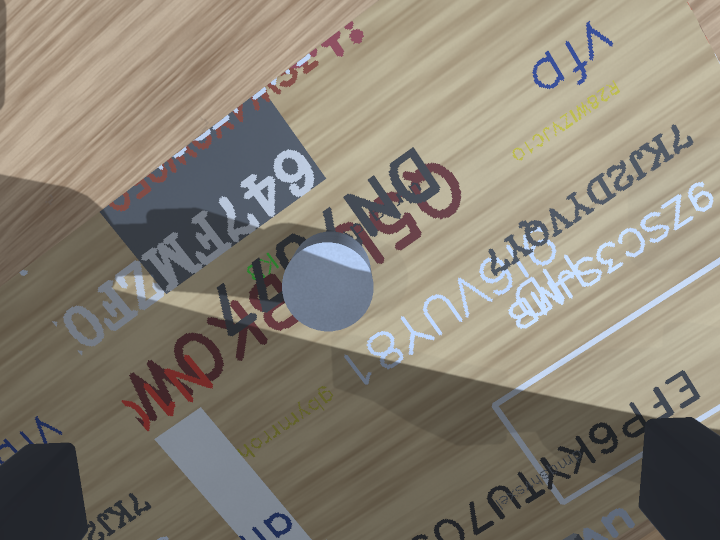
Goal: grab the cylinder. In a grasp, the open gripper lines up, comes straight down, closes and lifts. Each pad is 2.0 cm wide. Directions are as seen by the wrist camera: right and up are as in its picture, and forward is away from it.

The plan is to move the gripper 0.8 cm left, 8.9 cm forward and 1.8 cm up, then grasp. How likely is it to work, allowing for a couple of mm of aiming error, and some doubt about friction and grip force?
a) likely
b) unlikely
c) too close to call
b

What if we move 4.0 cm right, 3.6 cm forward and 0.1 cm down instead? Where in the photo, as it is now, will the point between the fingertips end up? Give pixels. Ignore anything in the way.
(518, 427)

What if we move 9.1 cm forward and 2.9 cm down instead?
(361, 460)

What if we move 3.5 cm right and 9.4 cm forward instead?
(456, 377)

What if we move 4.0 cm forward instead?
(362, 419)
